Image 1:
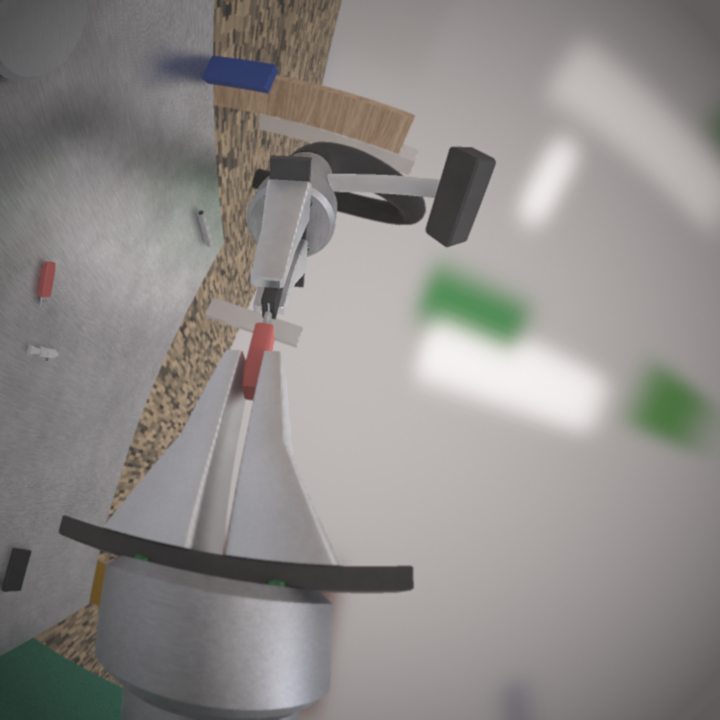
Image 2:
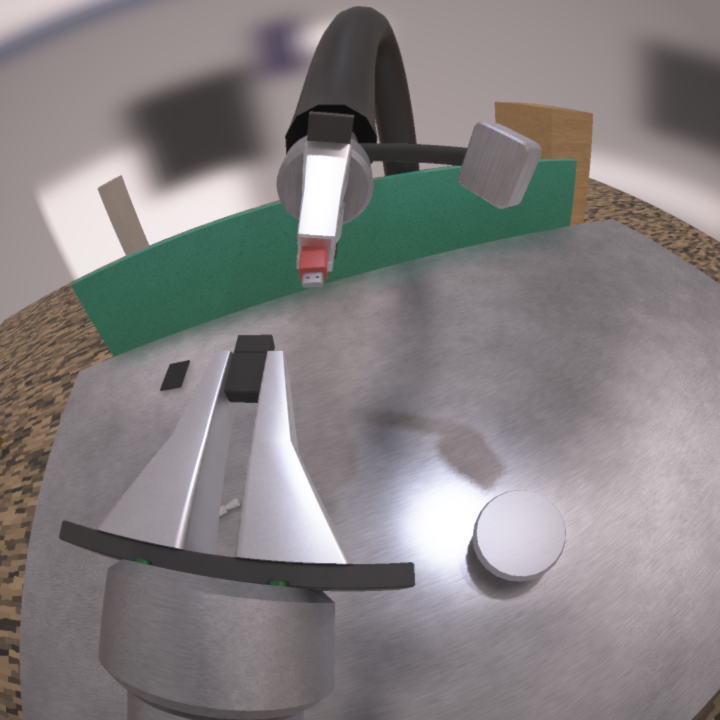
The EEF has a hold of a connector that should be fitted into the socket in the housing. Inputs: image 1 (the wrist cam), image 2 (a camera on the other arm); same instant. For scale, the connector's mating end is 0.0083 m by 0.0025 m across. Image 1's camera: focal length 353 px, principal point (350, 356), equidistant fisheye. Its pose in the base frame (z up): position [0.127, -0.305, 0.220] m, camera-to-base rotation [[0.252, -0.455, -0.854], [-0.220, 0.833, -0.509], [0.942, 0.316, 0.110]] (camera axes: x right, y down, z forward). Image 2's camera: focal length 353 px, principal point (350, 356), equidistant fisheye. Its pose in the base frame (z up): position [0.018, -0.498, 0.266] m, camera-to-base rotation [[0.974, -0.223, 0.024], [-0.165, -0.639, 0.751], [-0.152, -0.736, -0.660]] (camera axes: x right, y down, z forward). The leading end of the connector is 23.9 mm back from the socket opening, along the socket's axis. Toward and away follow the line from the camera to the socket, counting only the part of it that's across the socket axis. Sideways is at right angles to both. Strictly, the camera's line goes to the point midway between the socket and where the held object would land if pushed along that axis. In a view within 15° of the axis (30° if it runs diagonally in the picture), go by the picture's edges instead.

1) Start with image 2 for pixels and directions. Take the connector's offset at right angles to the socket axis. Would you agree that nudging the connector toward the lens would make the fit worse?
Yes

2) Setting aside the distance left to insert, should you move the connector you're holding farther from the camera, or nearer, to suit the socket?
Farther

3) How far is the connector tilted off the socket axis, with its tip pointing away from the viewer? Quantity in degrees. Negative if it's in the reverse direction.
-1

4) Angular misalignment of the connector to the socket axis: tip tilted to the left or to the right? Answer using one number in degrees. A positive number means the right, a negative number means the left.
2

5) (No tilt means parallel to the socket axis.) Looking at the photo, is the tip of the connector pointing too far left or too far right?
It's pointing too far right.

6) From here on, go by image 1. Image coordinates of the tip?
(268, 318)

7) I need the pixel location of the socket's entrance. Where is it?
(268, 309)

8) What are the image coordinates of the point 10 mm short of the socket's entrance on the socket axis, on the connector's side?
(264, 325)

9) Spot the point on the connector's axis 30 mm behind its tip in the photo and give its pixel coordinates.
(253, 385)

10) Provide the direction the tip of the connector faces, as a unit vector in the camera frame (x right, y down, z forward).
[0.03, -0.80, 0.60]

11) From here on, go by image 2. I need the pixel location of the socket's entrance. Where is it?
(256, 340)

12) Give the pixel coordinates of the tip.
(312, 285)

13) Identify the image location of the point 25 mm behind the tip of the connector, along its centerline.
(314, 249)

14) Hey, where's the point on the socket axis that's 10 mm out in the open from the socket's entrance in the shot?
(261, 320)

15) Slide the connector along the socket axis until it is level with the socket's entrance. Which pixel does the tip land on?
(307, 330)

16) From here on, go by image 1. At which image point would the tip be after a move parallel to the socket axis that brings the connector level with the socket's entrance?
(278, 279)
